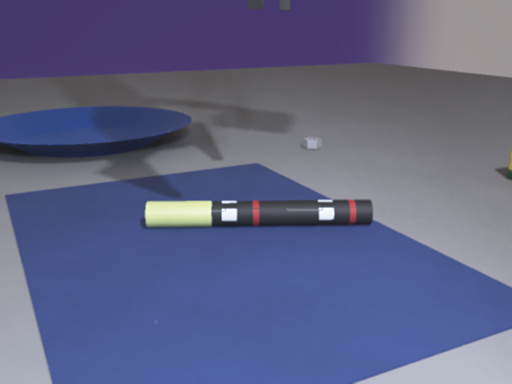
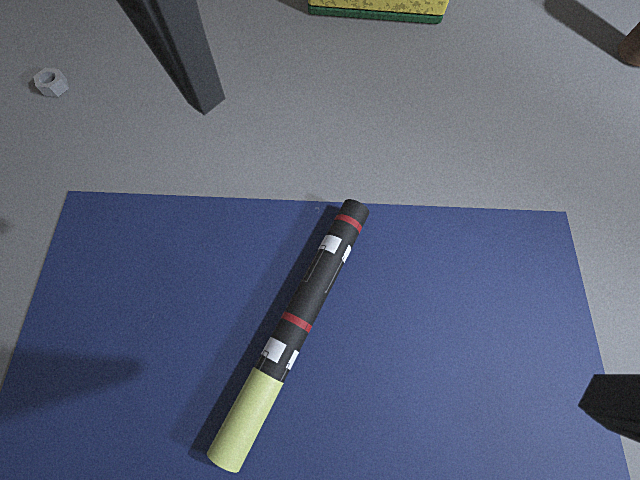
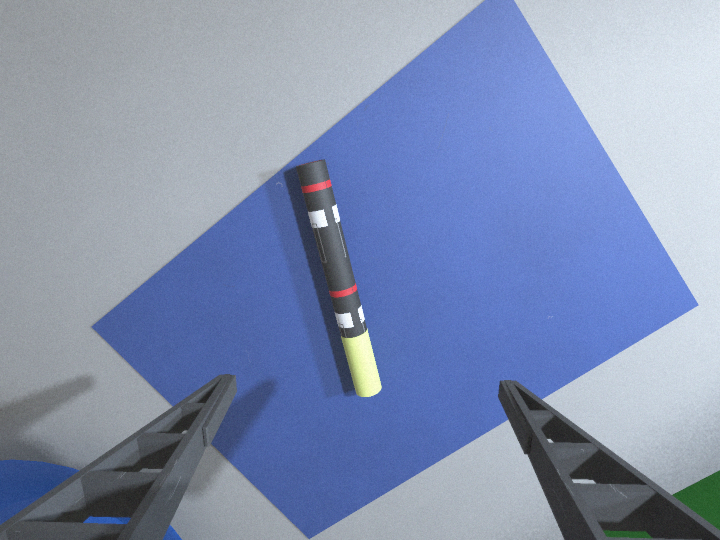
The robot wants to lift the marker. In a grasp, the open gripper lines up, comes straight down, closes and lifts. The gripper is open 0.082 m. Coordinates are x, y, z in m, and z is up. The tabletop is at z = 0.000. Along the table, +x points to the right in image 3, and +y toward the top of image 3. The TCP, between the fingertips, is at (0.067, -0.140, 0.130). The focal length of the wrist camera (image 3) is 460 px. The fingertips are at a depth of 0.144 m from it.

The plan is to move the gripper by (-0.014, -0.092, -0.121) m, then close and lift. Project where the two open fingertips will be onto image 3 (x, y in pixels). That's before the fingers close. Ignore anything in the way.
(279, 406) and (410, 409)

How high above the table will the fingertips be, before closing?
0.008 m

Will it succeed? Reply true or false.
false

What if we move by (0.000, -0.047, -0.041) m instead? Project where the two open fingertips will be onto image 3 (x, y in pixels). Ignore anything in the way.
(272, 427) and (463, 431)

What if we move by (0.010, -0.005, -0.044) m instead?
(292, 335) and (493, 338)
